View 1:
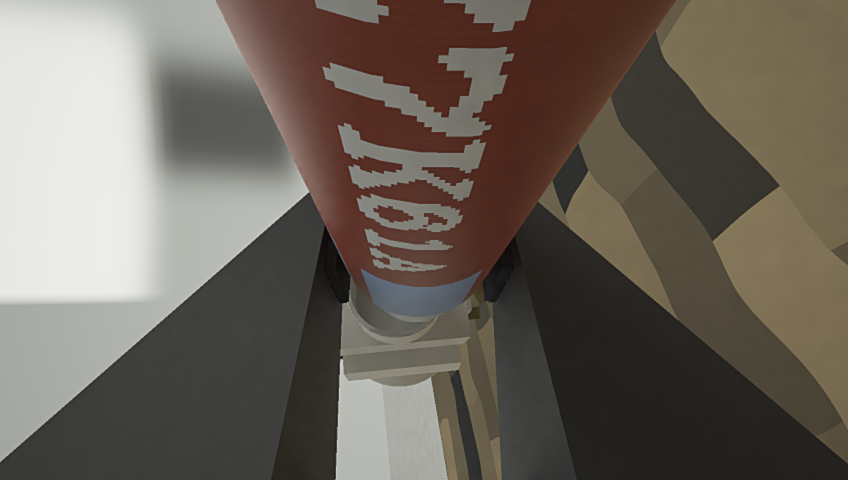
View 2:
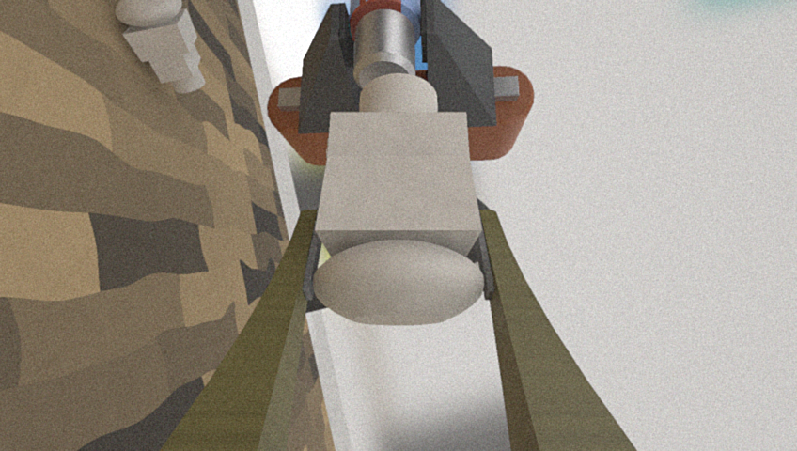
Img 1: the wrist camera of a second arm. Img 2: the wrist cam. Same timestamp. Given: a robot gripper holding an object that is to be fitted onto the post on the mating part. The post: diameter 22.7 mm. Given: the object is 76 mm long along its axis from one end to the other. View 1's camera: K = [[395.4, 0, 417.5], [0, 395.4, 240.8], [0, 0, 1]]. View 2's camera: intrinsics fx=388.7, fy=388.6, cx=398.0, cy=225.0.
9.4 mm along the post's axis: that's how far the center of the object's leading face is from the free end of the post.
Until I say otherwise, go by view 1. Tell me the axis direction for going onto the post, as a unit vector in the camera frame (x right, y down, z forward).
[0.03, -0.35, -0.93]

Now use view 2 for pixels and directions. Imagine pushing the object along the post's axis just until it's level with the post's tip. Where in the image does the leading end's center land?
[398, 78]

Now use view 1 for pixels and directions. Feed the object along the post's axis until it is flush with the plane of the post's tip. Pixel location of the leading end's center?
[394, 276]

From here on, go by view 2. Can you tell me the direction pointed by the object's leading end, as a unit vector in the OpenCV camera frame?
[0.00, -0.94, 0.35]

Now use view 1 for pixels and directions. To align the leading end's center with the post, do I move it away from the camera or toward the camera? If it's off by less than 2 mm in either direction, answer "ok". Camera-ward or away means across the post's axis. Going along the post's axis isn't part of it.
ok

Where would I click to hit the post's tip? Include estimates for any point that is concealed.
[415, 277]

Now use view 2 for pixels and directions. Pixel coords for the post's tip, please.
[384, 80]

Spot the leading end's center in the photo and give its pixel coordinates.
[398, 100]

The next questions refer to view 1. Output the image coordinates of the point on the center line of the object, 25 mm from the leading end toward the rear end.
[397, 304]

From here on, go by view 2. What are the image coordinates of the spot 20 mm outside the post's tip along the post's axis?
[383, 126]

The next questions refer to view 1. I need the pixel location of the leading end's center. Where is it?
[395, 285]

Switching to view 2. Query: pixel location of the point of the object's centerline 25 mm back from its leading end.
[398, 162]

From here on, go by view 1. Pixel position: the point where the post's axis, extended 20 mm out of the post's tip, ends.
[414, 295]

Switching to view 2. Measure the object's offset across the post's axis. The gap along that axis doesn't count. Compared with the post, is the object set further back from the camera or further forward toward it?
Further forward

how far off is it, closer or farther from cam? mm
closer, 1 mm
